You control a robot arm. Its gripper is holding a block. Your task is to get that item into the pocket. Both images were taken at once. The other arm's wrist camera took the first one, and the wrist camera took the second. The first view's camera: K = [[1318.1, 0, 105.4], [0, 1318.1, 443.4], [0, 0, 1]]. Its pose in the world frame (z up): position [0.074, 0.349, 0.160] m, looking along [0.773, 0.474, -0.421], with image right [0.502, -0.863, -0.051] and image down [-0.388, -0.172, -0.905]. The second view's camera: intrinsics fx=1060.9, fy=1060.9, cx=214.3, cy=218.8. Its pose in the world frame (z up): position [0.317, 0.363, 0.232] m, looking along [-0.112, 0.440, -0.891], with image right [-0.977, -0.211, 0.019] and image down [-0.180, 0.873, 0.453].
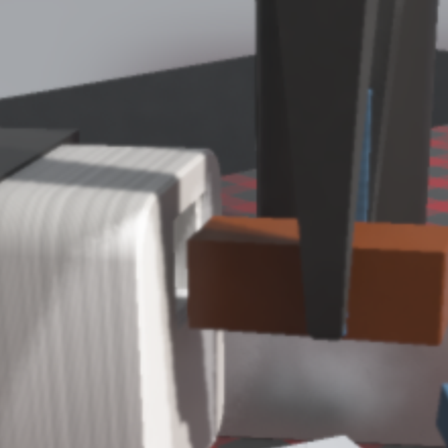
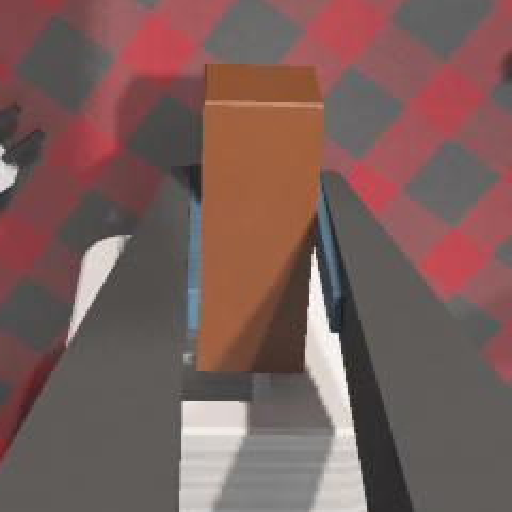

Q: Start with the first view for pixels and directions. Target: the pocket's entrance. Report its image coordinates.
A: x=191, y=259

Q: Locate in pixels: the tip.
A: x=199, y=271

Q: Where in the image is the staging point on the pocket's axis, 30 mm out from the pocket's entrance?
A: x=345, y=268

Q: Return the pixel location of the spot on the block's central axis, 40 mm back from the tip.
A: x=414, y=283

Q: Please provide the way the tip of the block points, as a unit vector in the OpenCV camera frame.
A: [-0.94, -0.10, 0.32]

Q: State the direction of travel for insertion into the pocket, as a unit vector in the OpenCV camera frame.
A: [-0.94, -0.10, 0.32]

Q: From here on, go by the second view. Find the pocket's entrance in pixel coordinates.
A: x=203, y=361

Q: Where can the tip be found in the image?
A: x=248, y=344

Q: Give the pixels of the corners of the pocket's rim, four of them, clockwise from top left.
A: x=149, y=330, x=255, y=332, x=261, y=395, x=145, y=394

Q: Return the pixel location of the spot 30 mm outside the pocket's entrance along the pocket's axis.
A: x=207, y=201

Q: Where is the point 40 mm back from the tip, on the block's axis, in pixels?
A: x=259, y=120

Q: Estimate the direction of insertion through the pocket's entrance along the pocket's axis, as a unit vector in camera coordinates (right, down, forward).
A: [-0.03, 0.89, 0.45]

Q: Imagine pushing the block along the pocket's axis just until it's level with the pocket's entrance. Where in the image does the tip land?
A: x=247, y=363

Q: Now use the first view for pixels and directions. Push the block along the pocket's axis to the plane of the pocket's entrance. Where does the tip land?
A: x=180, y=270

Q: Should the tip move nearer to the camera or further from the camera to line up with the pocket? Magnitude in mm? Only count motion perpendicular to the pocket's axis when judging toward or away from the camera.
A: further, 7.2 mm

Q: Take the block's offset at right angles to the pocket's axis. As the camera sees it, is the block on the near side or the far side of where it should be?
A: the near side

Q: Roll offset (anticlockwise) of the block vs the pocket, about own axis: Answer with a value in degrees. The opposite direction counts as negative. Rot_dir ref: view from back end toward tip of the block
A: -1

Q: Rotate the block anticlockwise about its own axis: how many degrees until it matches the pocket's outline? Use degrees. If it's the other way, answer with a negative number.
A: 1

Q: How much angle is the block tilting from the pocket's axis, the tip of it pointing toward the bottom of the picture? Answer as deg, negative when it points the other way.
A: 0
